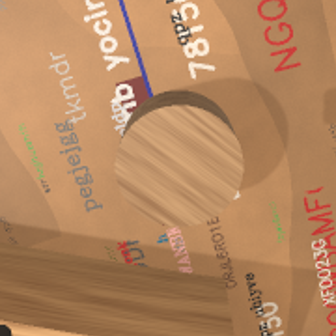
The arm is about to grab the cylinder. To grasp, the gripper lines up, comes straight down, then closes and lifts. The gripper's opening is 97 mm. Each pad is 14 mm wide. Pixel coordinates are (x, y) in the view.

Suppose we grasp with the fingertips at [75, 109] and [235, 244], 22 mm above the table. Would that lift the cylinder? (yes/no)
yes
